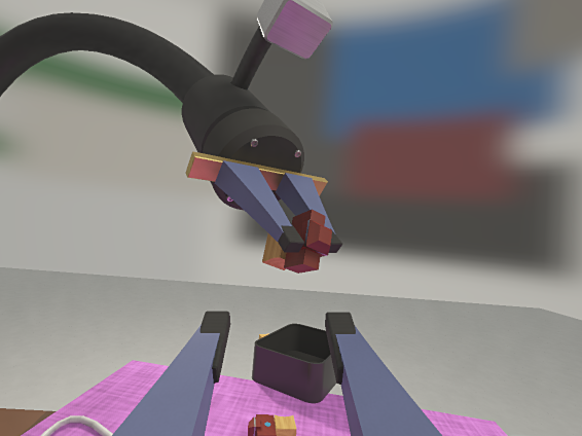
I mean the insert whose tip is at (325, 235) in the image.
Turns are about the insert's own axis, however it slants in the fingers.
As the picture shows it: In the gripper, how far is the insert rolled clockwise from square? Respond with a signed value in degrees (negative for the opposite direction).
+19
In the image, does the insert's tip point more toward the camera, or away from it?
Toward
